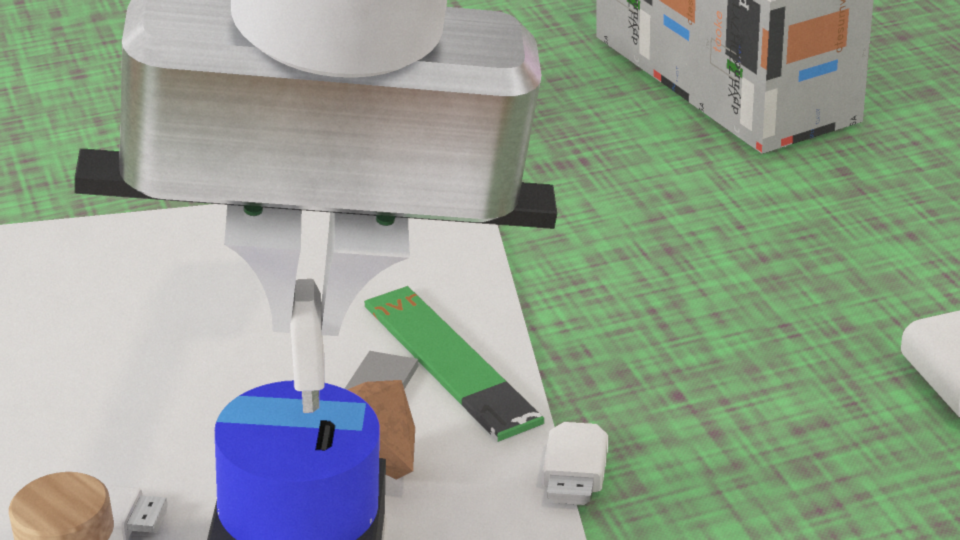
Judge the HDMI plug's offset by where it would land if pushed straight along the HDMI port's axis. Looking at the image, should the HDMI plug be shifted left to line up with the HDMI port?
No

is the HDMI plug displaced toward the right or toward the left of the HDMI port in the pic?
toward the left

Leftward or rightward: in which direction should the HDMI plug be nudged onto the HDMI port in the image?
Rightward

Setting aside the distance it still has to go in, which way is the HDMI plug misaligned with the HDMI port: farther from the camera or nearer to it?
Farther

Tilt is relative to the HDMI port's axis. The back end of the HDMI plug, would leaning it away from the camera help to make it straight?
No

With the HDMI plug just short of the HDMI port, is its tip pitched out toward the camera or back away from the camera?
Out toward the camera

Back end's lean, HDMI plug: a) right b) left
b

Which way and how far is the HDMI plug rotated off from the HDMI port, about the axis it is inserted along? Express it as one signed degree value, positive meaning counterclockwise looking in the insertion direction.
+6°

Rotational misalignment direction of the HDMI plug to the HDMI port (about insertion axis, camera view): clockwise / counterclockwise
counterclockwise
